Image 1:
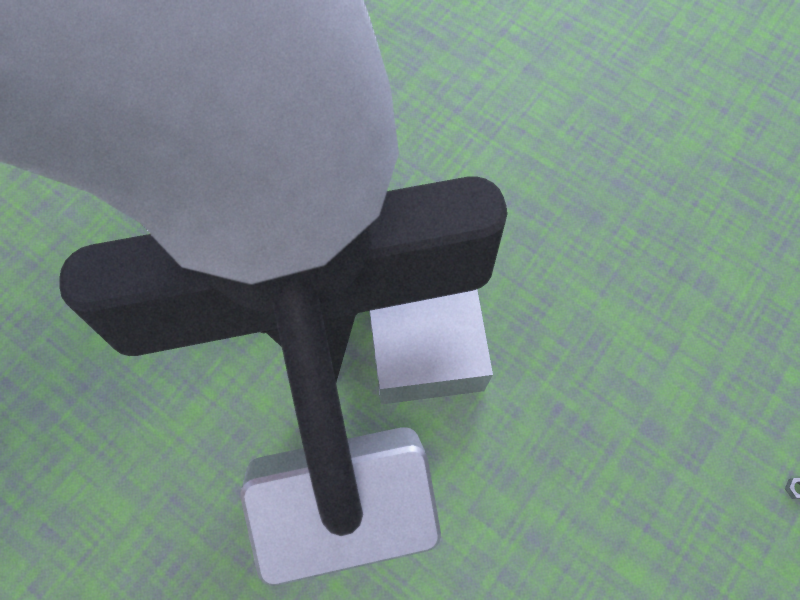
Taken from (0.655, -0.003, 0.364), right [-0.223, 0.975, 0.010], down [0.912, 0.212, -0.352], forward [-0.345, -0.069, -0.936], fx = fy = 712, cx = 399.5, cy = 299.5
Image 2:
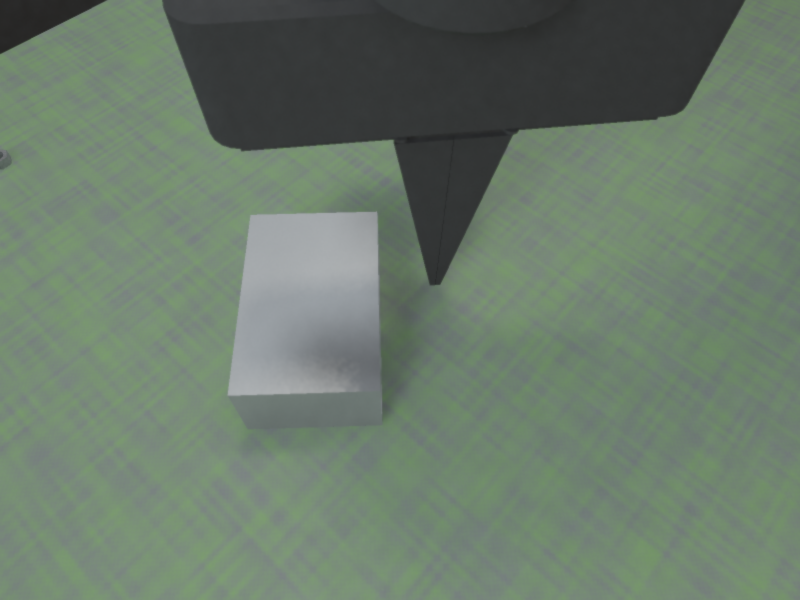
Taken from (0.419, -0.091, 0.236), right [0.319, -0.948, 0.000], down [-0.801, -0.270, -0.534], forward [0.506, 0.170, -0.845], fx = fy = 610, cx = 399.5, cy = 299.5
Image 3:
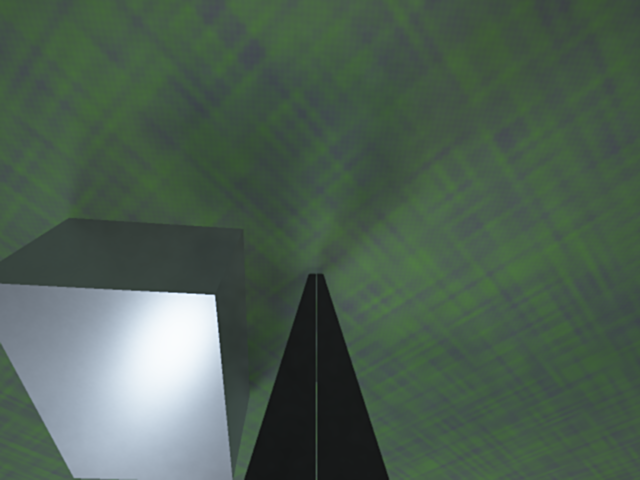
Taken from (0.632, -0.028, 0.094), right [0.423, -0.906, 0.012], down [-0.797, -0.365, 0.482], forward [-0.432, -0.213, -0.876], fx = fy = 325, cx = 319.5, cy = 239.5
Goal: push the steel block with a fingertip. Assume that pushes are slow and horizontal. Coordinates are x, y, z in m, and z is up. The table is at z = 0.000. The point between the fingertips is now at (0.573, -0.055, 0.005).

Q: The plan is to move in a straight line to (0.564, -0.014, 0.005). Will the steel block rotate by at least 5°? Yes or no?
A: Yes
